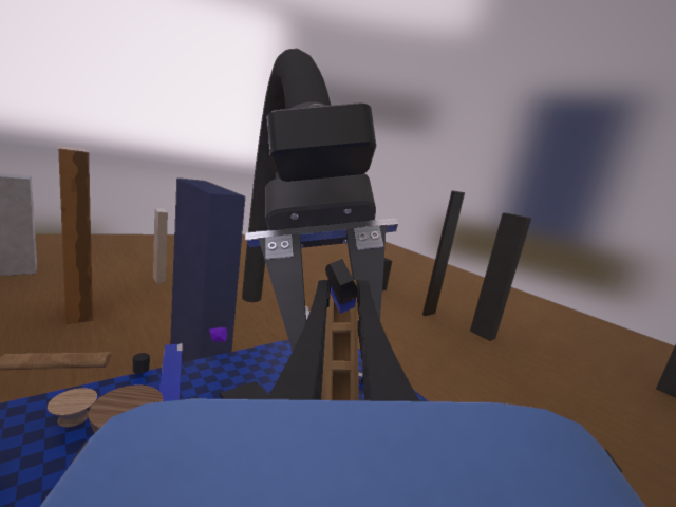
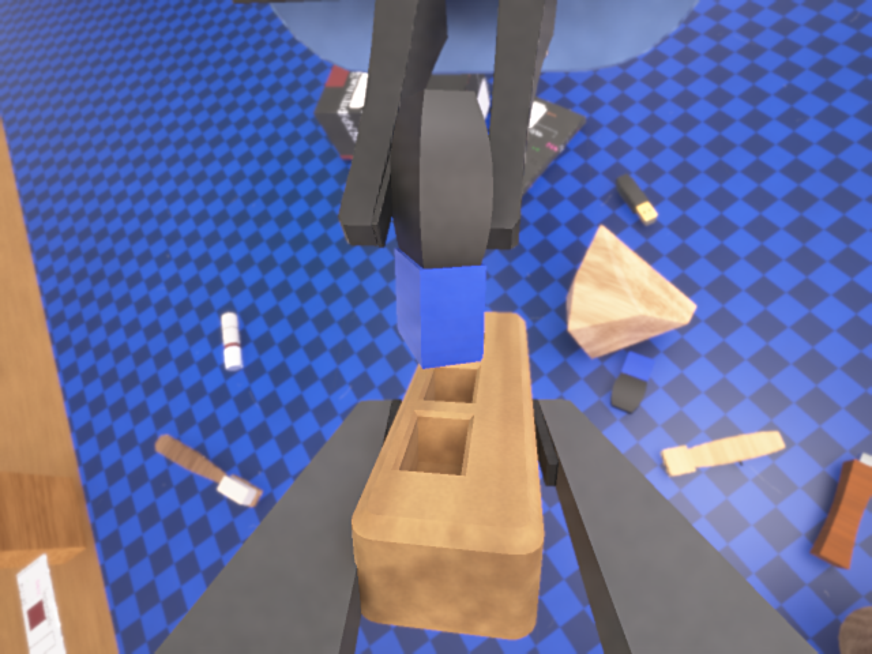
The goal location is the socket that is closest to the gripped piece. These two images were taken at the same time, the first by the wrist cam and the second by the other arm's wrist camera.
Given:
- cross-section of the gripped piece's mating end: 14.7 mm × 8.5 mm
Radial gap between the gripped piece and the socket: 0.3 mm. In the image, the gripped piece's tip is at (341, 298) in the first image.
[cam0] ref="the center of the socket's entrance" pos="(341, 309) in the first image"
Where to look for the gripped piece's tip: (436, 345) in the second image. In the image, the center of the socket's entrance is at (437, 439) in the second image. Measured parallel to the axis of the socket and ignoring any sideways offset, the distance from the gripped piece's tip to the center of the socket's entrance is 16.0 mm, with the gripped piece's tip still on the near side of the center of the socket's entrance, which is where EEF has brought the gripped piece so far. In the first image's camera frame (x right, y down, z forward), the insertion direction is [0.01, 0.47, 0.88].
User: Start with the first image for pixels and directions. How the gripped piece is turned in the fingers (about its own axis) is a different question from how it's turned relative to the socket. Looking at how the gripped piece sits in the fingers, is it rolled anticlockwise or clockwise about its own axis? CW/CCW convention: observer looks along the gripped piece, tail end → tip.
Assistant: anticlockwise

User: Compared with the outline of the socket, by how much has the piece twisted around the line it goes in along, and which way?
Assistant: Anticlockwise, 25°.

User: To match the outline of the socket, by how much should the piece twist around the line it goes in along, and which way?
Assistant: Clockwise, 25°.

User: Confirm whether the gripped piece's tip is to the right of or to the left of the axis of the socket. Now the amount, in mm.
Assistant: left, 0.1 mm
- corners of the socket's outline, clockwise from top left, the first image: (333, 296), (349, 296), (349, 322), (333, 322)
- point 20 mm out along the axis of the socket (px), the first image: (341, 296)
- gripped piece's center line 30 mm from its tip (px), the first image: (341, 274)
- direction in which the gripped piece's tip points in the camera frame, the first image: [0.01, 0.47, 0.88]
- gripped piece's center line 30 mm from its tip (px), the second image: (435, 122)
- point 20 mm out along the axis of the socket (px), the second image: (436, 319)
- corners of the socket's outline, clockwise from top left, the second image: (417, 412), (469, 415), (460, 472), (398, 466)
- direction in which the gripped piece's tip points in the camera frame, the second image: [0.00, 0.94, 0.34]
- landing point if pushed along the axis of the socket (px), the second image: (437, 439)
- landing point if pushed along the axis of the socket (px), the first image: (341, 308)
